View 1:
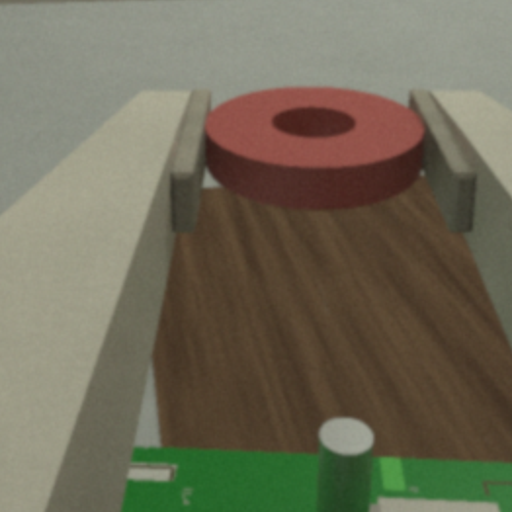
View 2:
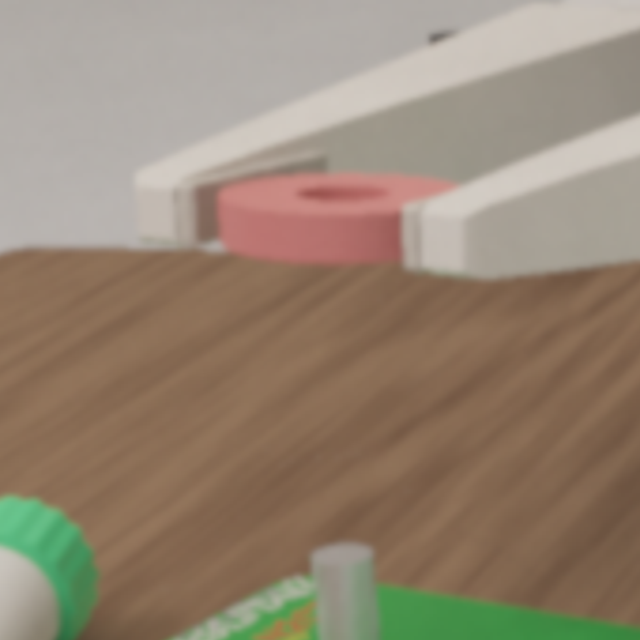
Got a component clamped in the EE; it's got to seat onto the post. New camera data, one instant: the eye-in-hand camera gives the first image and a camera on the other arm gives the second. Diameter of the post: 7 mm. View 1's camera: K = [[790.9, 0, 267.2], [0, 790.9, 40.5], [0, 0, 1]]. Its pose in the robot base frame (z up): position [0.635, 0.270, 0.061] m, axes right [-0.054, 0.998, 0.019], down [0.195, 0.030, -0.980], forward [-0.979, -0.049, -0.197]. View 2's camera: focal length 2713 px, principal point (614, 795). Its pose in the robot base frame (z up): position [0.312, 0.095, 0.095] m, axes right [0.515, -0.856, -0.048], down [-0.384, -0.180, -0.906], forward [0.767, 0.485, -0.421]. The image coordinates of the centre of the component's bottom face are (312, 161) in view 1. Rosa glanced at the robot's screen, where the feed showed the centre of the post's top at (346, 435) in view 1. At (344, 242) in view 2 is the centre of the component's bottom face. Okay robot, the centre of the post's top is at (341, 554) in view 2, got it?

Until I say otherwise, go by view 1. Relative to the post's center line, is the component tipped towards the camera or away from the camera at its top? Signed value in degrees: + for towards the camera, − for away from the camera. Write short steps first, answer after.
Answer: If it were straight, the component would be seen about 70° from end-on
It's seen about 66° from end-on
Its top leans 70 - 66 = 4° towards the camera, so its bottom points away from the camera
=> 4
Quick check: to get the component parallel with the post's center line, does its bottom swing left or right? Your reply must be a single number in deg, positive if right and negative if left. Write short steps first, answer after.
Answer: Bottom at (312, 161)
10 mm back along its center line: (314, 83)
If it were straight, that would be at (315, 82)
The difference has a component of 1.0 px left
At about 8.37 px/mm, that's 1.0 / 8.37 = 0.1 mm
Its top leans asin(0.1 / 10) = 1° that way, so its bottom points right
=> -1
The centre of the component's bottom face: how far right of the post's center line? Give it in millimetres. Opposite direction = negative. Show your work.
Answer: Bottom at (312, 161), post at (346, 435)
Gap along the axis ≈ 36.7 mm
Pushed straight on, it lands at (304, 426)
Its miss has a component of 42.3 px left
Scale that way ≈ 7.69 px/mm
Offset = 42.3 / 7.69 = 5.5 mm
=> -5.5
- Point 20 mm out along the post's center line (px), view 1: (352, 294)
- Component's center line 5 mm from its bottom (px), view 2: (342, 195)
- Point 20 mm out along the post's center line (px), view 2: (325, 384)
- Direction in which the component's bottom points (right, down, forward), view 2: [0.00, 0.93, 0.37]
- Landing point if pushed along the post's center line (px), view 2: (373, 565)
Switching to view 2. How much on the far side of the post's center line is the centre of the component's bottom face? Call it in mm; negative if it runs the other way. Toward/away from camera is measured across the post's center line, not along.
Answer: -4.4
